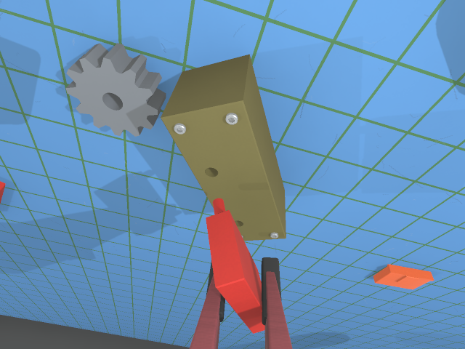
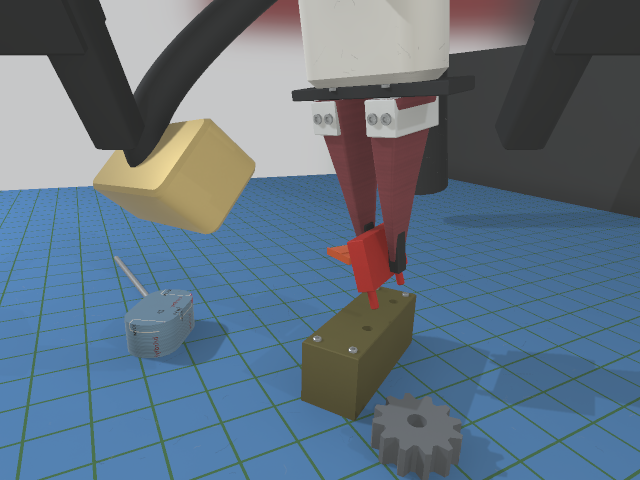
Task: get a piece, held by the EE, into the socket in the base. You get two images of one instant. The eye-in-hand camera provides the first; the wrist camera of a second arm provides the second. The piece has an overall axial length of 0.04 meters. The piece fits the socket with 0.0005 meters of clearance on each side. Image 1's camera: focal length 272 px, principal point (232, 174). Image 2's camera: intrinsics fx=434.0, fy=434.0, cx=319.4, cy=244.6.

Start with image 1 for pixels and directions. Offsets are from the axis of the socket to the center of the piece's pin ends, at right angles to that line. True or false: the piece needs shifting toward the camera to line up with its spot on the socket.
True
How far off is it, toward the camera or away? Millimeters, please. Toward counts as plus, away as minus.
-9.5 mm
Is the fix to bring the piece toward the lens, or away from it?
Toward the lens, 9.5 mm.
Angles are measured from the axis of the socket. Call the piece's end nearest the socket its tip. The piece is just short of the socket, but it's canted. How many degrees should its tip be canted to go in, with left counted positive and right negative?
-16°
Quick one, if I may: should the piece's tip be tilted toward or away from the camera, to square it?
Toward
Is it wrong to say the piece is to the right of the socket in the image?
No
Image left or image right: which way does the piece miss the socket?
Image right
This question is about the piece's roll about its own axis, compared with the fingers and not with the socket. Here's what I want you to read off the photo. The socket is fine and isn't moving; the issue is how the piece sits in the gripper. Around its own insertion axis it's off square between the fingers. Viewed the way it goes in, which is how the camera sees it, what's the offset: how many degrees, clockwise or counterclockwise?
16 degrees counterclockwise
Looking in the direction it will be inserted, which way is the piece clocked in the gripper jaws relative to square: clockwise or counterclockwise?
Counterclockwise
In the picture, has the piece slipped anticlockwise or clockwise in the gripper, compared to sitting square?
anticlockwise
